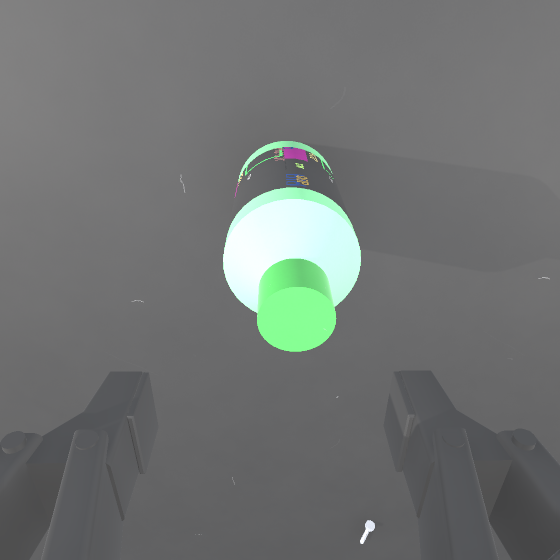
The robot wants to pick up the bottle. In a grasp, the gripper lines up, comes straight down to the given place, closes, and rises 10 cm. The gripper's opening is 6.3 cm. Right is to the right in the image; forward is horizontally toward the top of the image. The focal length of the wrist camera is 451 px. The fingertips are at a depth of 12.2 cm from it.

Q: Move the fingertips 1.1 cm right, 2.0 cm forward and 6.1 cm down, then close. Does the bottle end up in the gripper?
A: No
